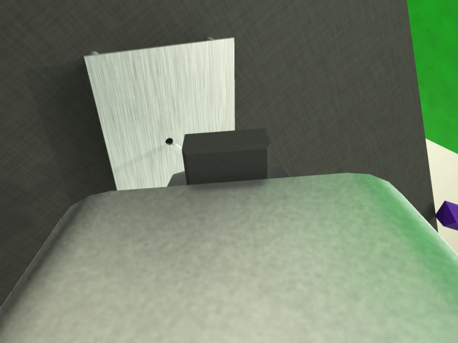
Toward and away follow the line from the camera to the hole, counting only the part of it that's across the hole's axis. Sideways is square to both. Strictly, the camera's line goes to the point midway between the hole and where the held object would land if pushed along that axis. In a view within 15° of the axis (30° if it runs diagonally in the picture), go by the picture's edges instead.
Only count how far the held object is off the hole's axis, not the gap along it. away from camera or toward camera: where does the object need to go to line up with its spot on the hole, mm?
toward camera, 1 mm

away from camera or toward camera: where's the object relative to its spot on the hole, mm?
away from camera, 1 mm

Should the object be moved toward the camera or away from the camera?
toward the camera

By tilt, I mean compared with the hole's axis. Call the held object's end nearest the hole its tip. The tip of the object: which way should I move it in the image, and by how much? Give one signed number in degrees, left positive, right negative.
-8°

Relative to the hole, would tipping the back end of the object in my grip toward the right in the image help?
No
